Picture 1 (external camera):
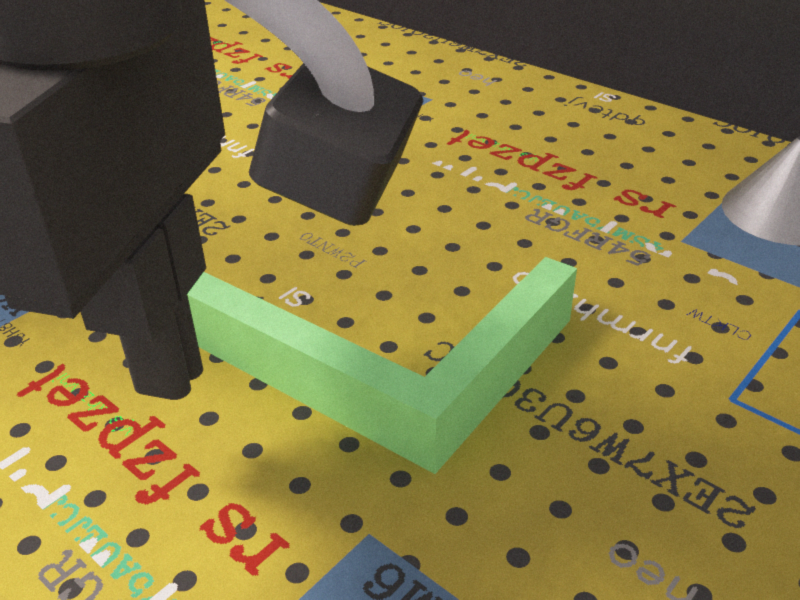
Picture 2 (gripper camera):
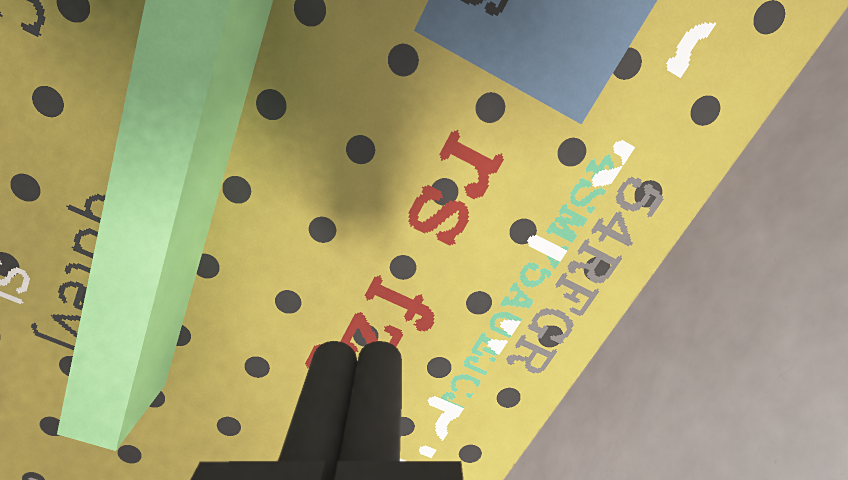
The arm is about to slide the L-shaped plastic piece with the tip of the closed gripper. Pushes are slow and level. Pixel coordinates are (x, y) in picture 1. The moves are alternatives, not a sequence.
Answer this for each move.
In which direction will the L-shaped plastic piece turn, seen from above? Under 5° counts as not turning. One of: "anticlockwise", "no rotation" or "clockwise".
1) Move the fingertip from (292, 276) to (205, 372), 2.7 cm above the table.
anticlockwise
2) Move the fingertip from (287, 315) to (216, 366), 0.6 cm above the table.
anticlockwise
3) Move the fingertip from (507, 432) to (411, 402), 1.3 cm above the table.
clockwise
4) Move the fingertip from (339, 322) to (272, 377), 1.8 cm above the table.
anticlockwise
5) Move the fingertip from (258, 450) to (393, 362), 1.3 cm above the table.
no rotation
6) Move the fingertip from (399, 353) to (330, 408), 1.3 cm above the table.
no rotation
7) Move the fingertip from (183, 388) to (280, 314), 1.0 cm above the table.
clockwise
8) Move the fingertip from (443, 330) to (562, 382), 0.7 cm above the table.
clockwise
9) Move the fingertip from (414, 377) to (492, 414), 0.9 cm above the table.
no rotation
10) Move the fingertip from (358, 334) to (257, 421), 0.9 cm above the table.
anticlockwise
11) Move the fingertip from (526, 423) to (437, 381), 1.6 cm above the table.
no rotation
